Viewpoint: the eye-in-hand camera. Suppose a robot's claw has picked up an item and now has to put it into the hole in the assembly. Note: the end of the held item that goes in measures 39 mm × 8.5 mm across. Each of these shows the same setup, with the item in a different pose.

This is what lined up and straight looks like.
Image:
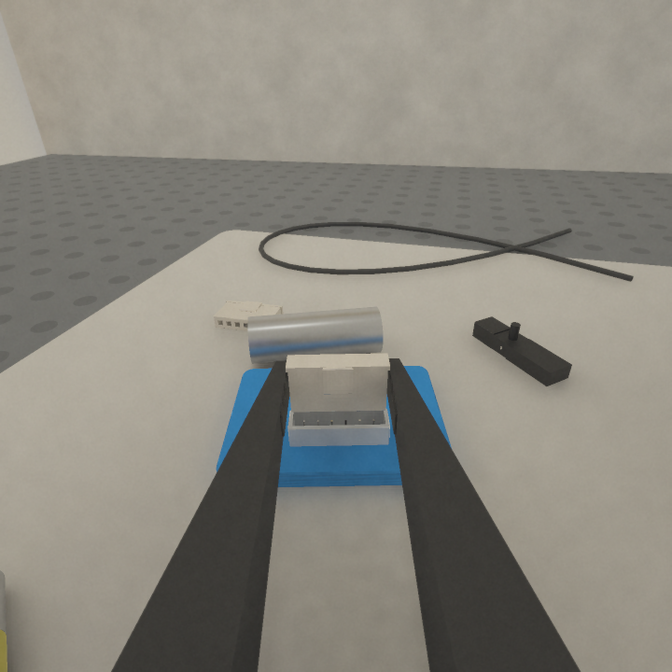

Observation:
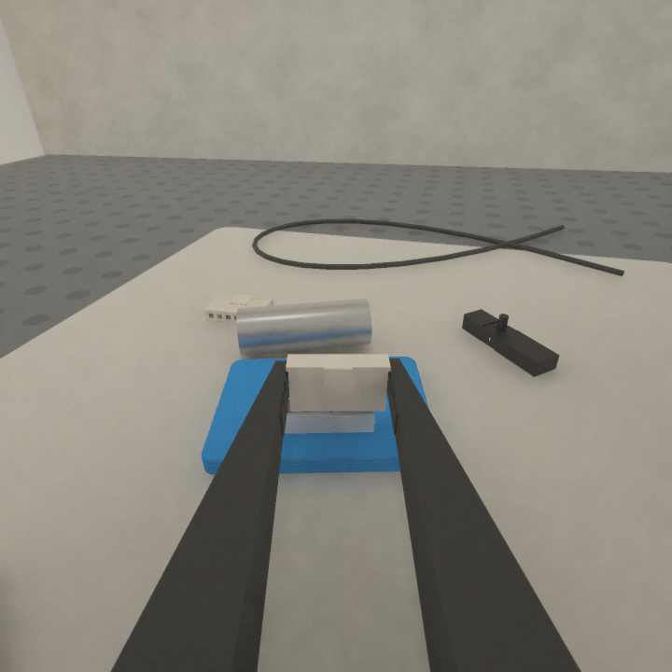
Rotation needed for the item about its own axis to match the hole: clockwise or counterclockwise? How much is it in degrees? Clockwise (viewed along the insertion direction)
0°
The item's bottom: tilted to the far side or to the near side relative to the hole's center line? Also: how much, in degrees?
0°
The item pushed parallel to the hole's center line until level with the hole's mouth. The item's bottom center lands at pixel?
(337, 410)
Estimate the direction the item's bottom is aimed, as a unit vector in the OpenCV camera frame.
[-0.01, 0.86, 0.50]

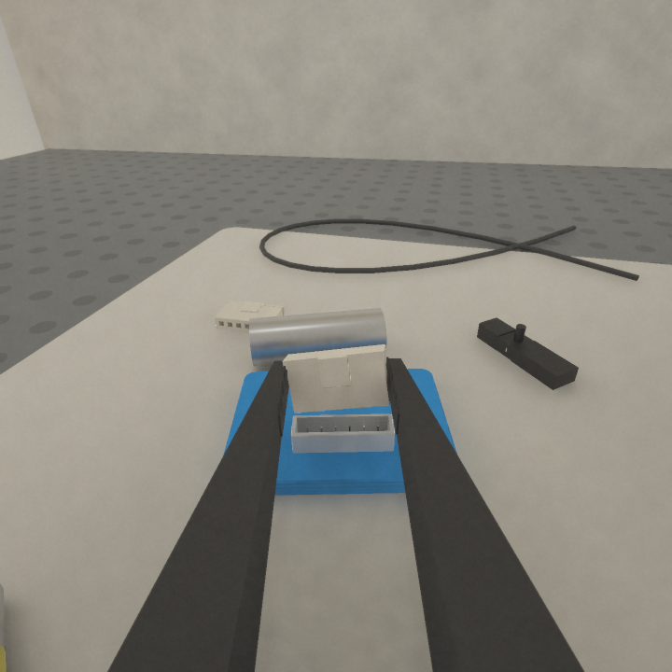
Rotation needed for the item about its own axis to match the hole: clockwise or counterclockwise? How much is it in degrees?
counterclockwise, 8°
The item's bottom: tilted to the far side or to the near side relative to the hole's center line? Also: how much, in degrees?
near side, 18°
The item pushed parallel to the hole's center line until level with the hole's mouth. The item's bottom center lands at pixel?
(342, 423)
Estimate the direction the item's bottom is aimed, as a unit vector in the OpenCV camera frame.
[0.15, 0.96, 0.22]
